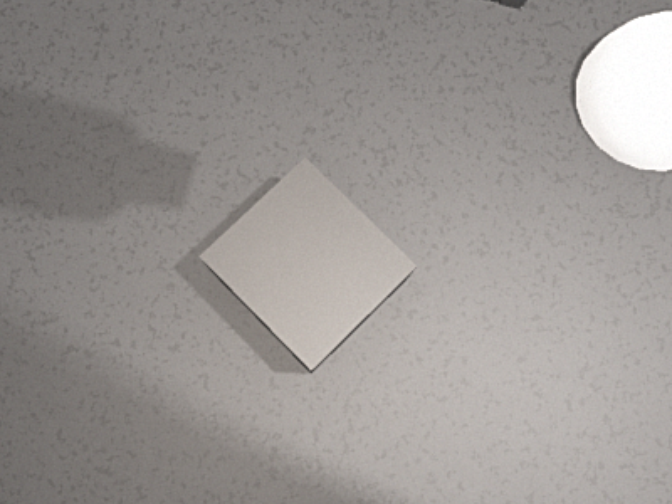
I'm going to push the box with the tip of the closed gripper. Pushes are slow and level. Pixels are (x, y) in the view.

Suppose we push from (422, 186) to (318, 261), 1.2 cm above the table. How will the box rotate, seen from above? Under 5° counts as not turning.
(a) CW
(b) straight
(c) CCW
b
